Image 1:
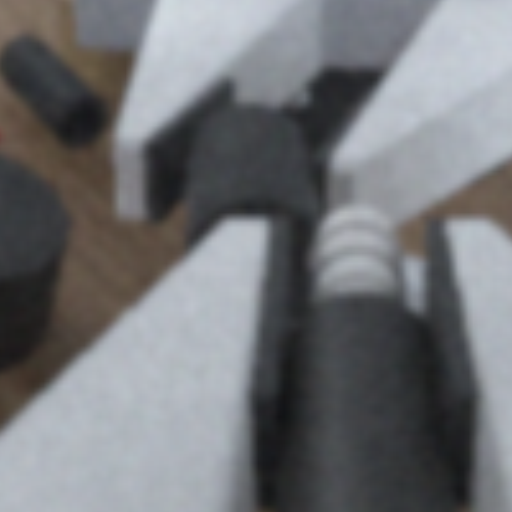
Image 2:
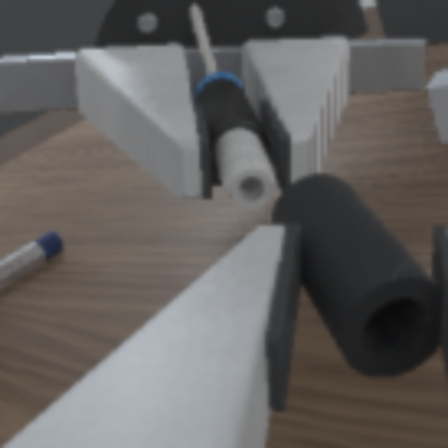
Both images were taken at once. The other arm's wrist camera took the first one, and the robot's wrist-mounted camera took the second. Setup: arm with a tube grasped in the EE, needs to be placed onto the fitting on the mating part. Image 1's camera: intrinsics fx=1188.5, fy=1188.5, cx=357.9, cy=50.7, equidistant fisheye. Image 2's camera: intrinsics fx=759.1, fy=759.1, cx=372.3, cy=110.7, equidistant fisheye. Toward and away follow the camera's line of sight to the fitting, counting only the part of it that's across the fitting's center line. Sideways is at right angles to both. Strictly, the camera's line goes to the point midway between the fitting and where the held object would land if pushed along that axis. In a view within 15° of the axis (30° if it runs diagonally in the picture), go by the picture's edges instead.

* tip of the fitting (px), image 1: (356, 239)
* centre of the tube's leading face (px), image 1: (257, 267)
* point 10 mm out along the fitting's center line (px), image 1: (354, 195)
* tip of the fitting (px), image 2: (251, 189)
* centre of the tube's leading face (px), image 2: (315, 215)
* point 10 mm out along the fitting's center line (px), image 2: (260, 212)
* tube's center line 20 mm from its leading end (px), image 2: (359, 277)
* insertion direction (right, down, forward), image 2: [-0.27, -0.24, 0.93]
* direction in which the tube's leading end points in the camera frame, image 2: [-0.36, -0.29, 0.89]
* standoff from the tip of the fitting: 2.3 mm
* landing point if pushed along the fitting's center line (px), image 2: (312, 210)
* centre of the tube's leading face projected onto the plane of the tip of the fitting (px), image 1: (255, 279)
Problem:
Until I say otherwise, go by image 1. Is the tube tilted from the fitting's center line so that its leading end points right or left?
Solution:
right
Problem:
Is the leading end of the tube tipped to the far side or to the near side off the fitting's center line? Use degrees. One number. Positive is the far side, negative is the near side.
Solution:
-4
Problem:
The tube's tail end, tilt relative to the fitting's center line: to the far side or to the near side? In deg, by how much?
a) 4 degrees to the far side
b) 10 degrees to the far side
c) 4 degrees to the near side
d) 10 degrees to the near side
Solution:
a
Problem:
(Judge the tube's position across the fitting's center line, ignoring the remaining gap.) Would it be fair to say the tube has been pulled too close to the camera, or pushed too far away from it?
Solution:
pushed
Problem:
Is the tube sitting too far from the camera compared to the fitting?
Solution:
Yes
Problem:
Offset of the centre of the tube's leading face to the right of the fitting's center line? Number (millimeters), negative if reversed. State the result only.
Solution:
-9.2
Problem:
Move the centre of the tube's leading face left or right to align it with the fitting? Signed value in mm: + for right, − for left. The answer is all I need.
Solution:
9.2
